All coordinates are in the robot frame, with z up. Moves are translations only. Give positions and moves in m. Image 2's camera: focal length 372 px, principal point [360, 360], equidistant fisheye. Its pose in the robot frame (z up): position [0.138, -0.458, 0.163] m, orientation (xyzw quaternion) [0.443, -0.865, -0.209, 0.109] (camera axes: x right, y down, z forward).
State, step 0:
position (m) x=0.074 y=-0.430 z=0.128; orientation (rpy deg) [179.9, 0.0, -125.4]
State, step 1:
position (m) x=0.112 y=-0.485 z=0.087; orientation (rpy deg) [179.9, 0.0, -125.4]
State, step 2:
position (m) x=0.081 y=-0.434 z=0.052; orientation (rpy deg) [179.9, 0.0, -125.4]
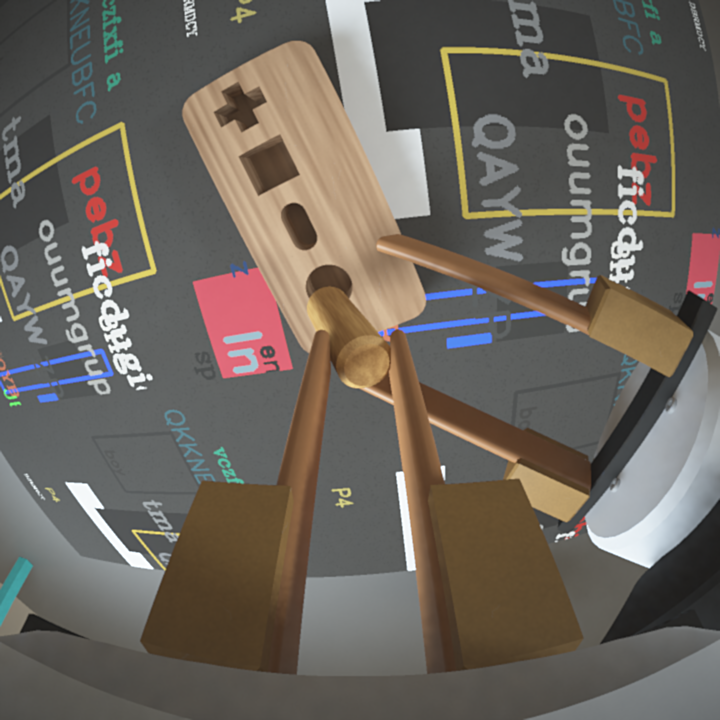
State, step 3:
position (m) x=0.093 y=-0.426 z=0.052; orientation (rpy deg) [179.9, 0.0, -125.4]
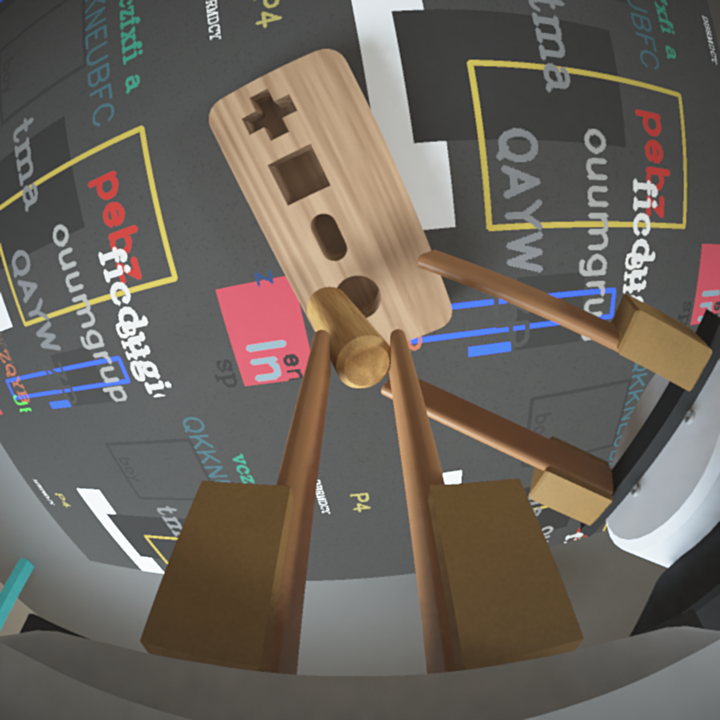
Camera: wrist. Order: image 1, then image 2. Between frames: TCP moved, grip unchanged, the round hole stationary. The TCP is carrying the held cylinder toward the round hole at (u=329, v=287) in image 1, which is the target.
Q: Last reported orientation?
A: [179.9, 0.0, -125.4]
